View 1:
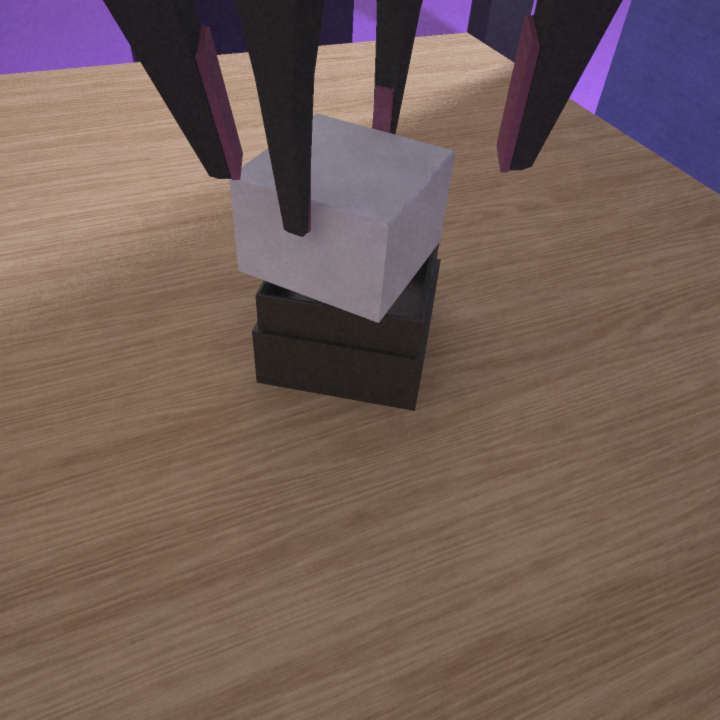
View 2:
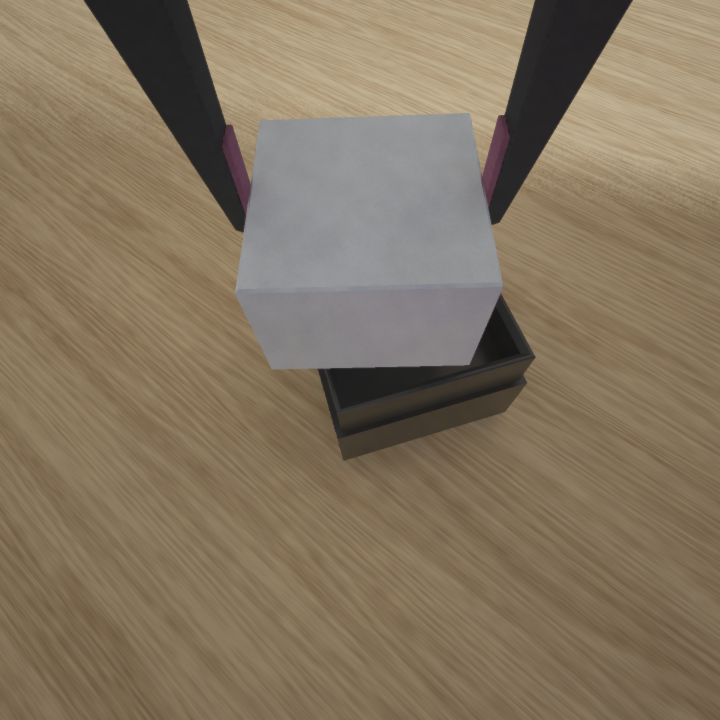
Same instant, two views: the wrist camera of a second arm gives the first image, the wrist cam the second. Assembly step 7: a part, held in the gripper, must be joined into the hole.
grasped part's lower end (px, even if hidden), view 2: (368, 287)
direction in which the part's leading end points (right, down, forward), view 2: [0.03, 0.45, 0.89]
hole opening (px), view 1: (355, 258)
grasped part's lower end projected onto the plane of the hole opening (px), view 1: (342, 274)
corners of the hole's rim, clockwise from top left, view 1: (304, 211), (434, 231), (417, 315), (265, 290)
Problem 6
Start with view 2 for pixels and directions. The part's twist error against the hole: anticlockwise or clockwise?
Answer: The twist error is clockwise.
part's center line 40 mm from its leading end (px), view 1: (347, 162)
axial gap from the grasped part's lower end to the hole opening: 8.9 mm
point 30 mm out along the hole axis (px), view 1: (359, 194)
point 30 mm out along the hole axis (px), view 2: (411, 241)
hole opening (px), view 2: (404, 301)
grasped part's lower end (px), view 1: (343, 256)
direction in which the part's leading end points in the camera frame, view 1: [-0.05, 0.71, 0.70]
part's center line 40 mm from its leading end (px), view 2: (366, 192)
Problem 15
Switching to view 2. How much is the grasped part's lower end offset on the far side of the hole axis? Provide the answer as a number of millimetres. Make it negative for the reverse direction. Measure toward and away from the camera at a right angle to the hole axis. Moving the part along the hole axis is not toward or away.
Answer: -1.4
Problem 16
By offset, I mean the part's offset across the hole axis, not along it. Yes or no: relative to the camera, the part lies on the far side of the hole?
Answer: No
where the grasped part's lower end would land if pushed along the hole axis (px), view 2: (368, 303)
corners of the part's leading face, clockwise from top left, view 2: (287, 224), (446, 220), (466, 364), (274, 368)
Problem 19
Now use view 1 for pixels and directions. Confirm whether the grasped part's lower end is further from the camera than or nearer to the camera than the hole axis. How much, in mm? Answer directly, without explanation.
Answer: nearer, 11.6 mm
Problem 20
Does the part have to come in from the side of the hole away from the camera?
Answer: No
